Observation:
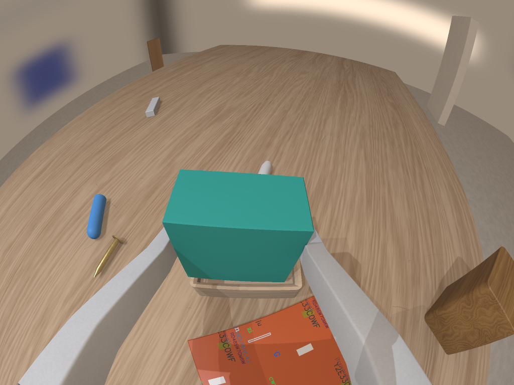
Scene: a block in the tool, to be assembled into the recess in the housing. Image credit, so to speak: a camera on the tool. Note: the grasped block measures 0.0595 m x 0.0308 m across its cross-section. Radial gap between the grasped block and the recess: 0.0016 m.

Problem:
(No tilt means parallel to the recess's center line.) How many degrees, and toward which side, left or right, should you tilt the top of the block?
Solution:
5 degrees, left

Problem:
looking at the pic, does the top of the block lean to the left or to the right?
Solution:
right

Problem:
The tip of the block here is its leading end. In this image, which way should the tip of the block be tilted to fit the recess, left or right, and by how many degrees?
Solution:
Right, 5 degrees

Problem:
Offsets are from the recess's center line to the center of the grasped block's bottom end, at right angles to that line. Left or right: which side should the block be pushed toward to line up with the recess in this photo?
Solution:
right

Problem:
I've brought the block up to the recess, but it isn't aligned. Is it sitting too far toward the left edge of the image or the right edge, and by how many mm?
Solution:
The left edge, 5.7 mm
